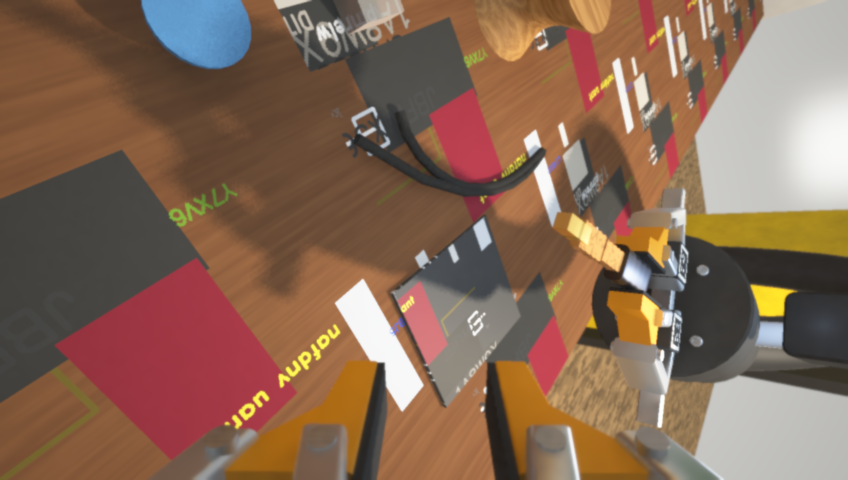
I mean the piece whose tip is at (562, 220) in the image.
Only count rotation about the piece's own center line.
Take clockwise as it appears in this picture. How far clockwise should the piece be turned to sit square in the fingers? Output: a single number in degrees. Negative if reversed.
-8

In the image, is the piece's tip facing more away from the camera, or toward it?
toward

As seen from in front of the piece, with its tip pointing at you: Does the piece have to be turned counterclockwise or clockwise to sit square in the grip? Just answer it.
counterclockwise
